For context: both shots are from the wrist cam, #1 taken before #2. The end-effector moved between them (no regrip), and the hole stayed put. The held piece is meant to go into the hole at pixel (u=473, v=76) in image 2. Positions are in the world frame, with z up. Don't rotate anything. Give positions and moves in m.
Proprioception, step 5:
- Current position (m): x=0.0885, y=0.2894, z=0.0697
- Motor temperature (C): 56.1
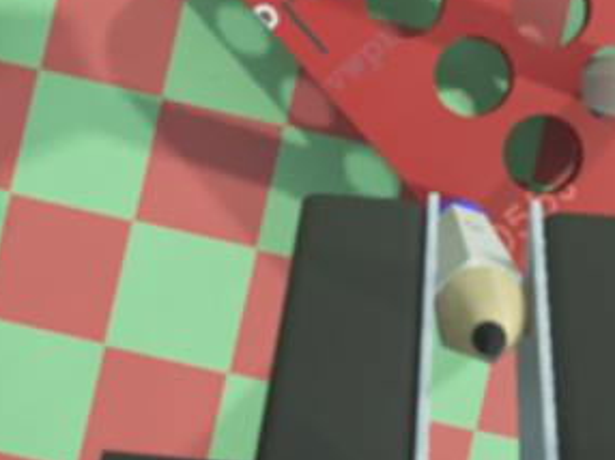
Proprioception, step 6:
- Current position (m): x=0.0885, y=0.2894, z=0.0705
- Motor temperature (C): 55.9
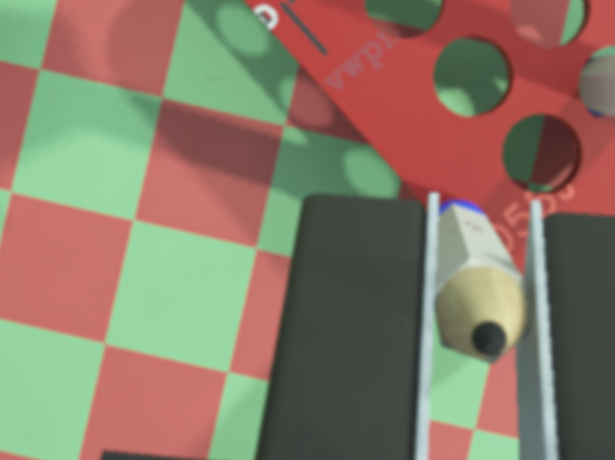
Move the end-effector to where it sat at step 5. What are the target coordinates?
x=0.0885, y=0.2894, z=0.0697
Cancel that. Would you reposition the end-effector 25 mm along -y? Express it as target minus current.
x=0.0000, y=-0.0250, z=0.0000
